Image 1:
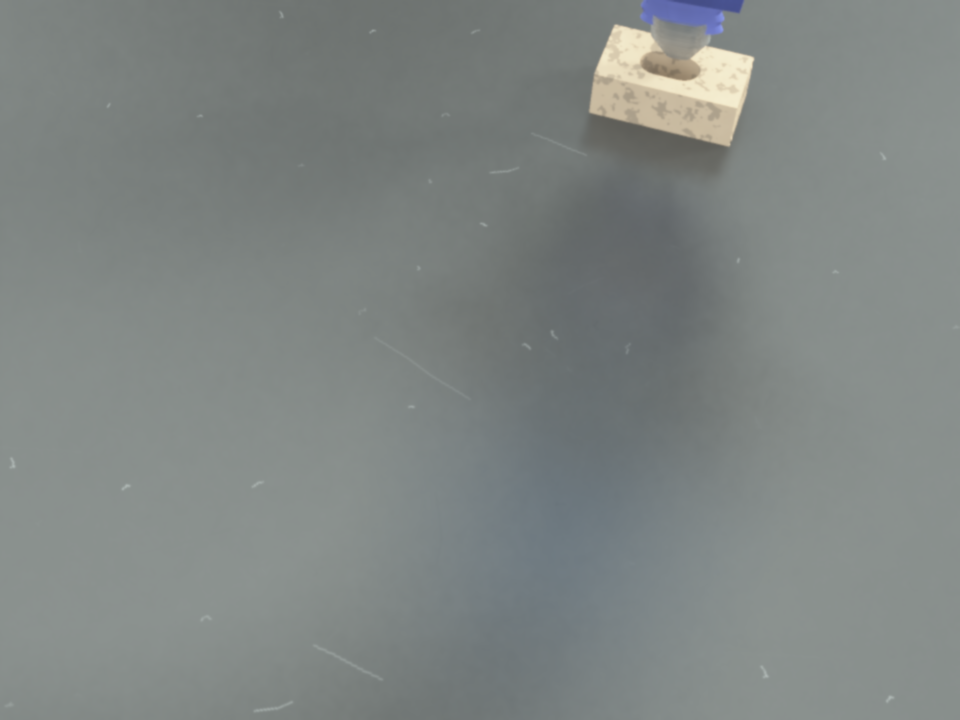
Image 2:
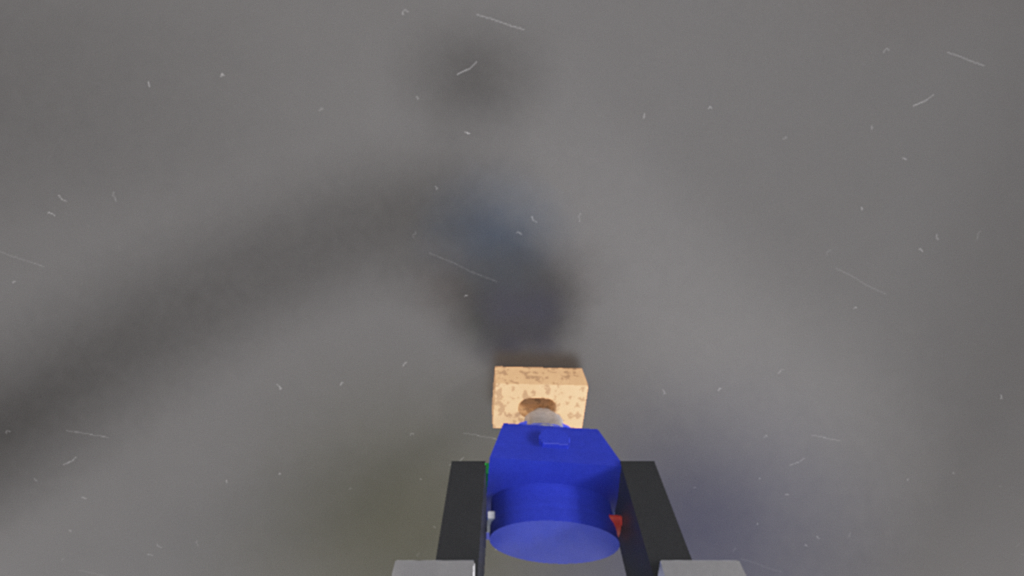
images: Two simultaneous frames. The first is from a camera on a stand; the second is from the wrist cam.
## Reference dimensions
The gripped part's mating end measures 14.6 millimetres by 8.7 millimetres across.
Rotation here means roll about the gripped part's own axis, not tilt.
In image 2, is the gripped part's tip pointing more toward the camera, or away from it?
Away

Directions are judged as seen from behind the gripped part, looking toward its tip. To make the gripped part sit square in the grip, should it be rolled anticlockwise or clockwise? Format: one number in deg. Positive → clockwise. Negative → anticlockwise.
-5

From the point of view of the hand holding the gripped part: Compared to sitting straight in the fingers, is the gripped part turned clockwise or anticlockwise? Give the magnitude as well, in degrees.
Clockwise, 5 degrees

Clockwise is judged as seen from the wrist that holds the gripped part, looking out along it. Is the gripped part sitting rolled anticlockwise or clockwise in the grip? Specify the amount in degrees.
Clockwise, 5 degrees
